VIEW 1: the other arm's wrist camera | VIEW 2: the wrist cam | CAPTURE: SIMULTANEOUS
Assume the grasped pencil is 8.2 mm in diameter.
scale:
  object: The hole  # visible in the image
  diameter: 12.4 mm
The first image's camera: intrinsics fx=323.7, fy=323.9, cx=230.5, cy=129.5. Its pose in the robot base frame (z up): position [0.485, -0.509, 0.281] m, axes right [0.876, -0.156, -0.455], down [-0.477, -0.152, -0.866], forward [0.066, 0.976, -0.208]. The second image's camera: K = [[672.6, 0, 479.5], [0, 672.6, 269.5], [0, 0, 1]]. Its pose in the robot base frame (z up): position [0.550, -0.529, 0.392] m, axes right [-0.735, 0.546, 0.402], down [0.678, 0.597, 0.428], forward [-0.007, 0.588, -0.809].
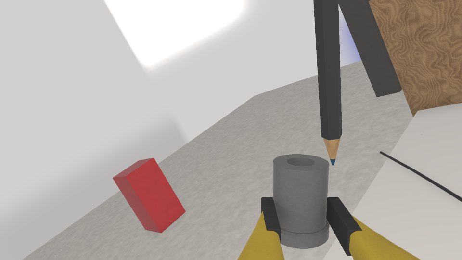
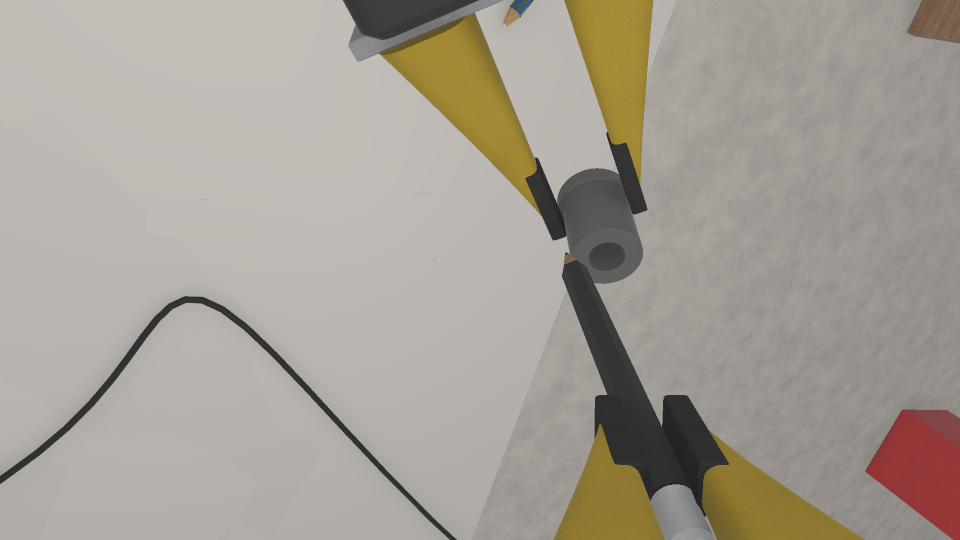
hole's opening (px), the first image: (300, 161)
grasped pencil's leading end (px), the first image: (333, 164)
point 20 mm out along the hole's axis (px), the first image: (302, 116)
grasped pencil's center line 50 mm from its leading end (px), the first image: (327, 43)
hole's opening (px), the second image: (606, 257)
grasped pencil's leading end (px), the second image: (566, 253)
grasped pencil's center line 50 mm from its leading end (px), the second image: (599, 331)
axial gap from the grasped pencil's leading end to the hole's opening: 1 mm
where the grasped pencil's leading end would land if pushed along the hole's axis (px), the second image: (566, 251)
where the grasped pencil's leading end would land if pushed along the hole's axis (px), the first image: (332, 167)

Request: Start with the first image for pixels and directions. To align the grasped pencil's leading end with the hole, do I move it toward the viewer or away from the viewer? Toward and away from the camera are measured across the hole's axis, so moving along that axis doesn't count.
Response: away

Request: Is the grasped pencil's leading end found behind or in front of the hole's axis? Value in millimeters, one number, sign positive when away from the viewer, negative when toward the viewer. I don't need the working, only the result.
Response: -5

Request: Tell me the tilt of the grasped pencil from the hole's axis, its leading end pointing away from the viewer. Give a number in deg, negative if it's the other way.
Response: 14

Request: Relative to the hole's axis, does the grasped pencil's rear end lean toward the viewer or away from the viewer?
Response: toward

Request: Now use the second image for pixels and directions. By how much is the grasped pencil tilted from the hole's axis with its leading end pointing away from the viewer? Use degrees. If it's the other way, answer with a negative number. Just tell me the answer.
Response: 14

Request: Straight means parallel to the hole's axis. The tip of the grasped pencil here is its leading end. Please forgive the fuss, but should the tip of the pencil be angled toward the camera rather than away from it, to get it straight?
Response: Yes
